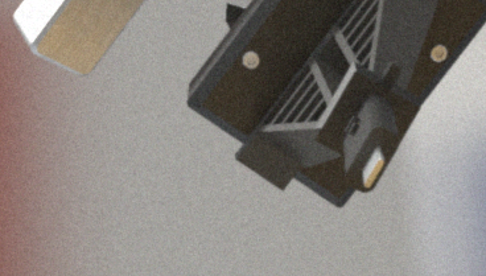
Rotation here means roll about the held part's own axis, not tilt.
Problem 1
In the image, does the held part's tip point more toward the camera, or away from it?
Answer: Toward
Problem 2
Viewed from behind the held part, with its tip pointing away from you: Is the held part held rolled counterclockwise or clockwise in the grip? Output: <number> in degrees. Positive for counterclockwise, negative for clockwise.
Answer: -7
